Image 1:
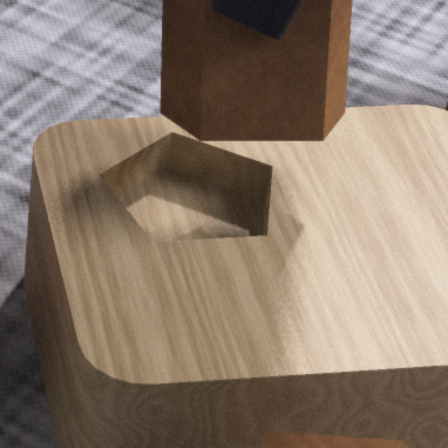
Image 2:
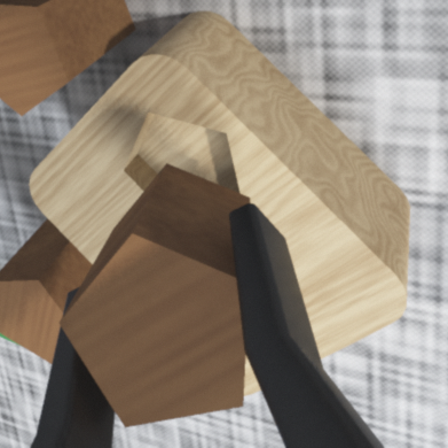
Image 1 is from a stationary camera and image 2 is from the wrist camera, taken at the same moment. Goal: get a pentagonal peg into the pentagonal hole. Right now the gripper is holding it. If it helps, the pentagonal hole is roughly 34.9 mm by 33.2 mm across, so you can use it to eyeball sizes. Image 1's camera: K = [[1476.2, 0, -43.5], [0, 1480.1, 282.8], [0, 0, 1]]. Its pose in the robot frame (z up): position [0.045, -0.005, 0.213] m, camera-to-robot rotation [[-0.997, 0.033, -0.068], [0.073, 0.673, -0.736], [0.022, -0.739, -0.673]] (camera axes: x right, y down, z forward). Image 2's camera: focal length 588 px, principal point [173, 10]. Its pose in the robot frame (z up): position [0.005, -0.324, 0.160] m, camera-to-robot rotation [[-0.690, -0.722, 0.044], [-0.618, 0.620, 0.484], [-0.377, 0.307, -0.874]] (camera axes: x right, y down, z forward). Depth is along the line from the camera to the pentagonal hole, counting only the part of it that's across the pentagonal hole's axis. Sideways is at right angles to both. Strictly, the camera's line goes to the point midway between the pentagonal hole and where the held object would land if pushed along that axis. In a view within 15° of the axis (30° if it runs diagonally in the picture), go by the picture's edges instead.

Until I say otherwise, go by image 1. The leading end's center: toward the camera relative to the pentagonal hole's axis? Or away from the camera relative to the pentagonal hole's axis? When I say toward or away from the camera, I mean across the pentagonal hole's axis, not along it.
away

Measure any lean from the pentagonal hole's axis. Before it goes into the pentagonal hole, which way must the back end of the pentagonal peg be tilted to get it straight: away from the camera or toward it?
The back end must be tilted 21° toward the camera.

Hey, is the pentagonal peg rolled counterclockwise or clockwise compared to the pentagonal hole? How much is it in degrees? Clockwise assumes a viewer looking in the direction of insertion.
clockwise, 12°

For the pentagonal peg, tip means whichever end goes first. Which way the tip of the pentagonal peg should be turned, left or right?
It should be turned to the left.
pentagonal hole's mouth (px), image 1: [192, 188]
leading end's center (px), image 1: [254, 120]
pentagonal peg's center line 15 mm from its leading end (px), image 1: [258, 40]
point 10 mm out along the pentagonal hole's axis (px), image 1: [199, 147]
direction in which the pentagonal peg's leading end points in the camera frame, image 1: [0.03, 0.94, 0.35]
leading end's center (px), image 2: [186, 235]
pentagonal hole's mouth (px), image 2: [182, 170]
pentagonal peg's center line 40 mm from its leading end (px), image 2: [161, 331]
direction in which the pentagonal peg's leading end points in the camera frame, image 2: [0.13, -0.04, 0.99]
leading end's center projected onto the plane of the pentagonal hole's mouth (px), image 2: [208, 197]
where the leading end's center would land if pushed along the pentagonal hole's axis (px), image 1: [241, 186]
